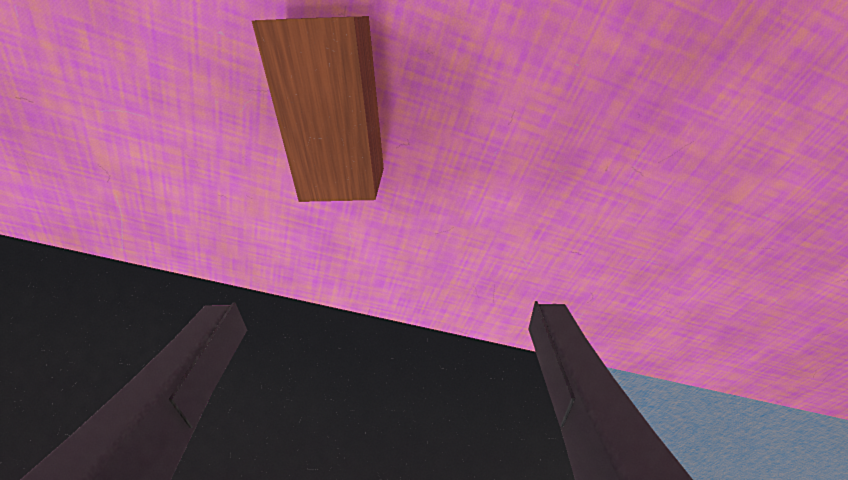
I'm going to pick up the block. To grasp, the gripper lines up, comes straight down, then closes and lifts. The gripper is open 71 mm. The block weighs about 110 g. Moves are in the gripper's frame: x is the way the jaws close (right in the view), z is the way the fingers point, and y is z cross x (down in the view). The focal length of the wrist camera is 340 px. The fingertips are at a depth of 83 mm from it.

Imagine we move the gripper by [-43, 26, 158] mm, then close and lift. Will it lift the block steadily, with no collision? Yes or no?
Yes
